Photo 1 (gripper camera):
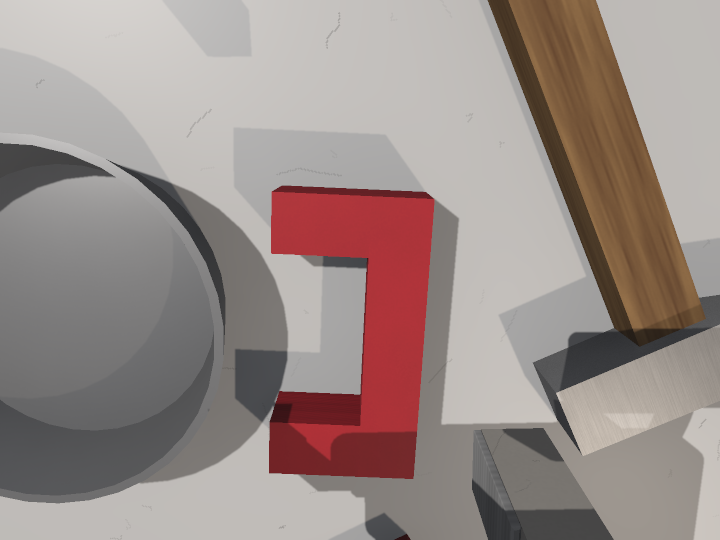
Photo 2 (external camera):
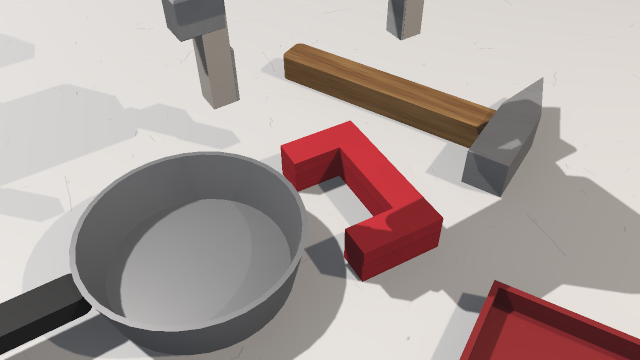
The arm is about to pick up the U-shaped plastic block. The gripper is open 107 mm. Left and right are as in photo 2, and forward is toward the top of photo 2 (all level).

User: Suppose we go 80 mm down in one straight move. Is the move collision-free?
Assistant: Yes.
